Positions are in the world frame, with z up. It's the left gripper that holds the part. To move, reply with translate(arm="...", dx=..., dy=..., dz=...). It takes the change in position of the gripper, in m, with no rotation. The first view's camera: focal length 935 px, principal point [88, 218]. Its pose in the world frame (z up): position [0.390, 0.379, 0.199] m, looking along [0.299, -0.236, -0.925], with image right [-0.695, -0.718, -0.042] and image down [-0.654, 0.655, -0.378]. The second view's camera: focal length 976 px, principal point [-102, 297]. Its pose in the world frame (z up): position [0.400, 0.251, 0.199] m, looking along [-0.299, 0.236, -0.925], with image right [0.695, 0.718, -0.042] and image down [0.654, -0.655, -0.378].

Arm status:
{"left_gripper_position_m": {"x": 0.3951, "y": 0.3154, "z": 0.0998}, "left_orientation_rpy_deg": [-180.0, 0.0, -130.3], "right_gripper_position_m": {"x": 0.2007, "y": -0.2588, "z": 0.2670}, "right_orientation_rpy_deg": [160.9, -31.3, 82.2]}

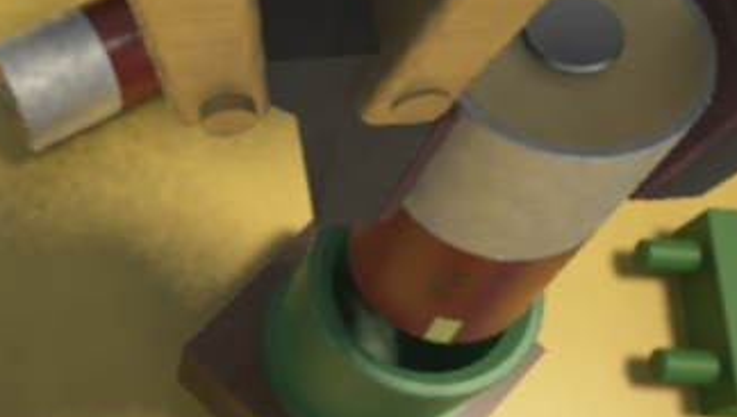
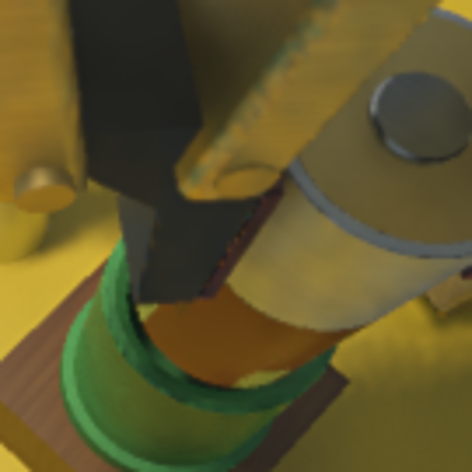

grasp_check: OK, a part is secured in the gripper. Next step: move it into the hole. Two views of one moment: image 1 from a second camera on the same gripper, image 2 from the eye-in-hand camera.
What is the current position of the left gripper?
{"x": 0.3951, "y": 0.3154, "z": 0.0998}

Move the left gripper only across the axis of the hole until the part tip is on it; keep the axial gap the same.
translate(arm="left", dx=-0.0008, dy=0.0019, dz=0.0000)

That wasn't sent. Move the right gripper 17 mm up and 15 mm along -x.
translate(arm="right", dx=-0.0150, dy=0.0000, dz=0.0170)
